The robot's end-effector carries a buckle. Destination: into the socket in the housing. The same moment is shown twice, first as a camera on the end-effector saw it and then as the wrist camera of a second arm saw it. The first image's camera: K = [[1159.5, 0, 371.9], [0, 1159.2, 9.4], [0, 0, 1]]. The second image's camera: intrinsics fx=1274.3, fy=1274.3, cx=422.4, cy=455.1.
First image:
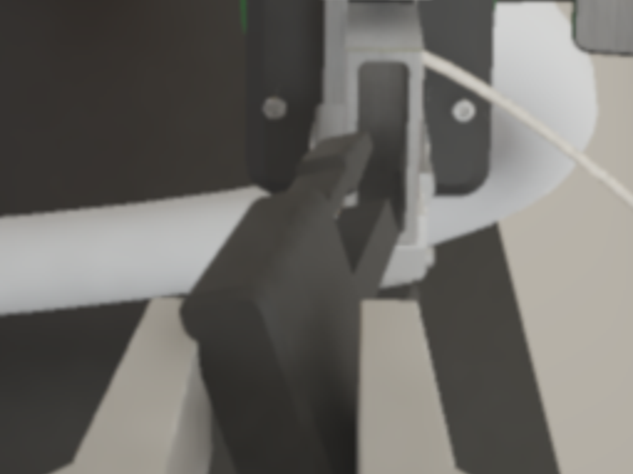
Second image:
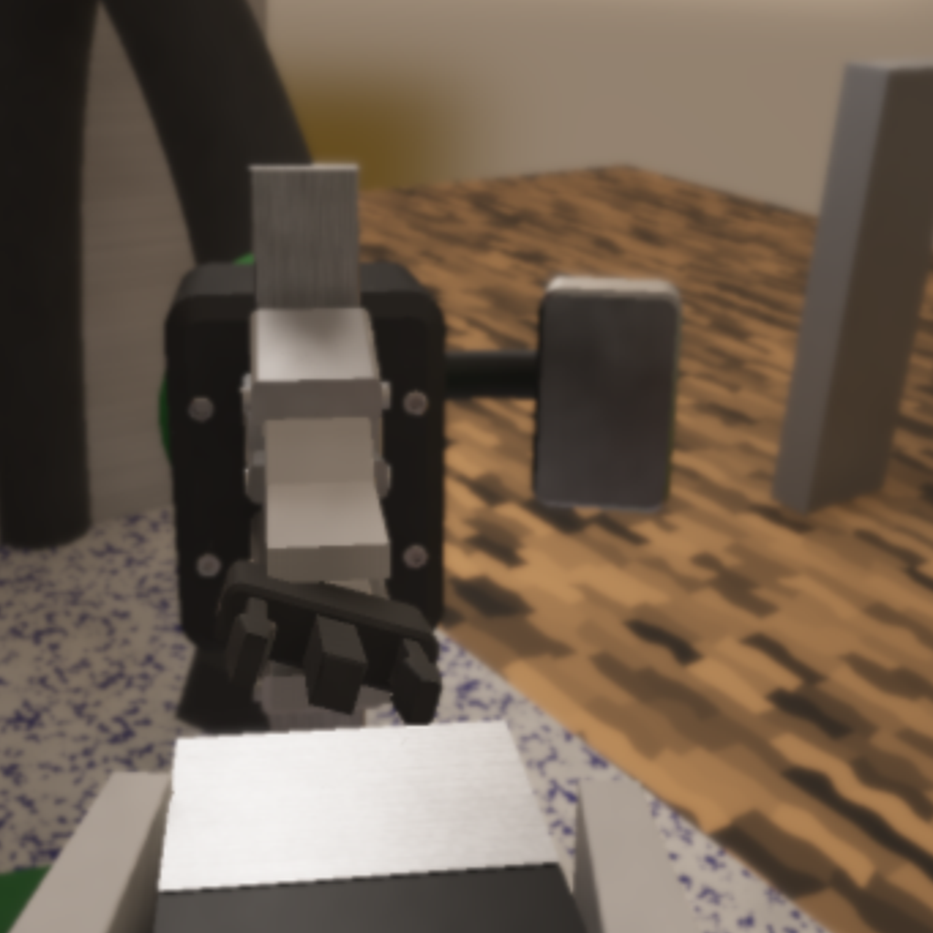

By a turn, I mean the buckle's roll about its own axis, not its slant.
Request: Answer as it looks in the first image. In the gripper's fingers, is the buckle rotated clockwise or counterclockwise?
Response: counterclockwise

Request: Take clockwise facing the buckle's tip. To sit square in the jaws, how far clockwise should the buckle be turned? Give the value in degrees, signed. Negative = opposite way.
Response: -18.0

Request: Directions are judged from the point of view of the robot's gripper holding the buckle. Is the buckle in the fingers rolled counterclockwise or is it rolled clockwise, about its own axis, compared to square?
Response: counterclockwise
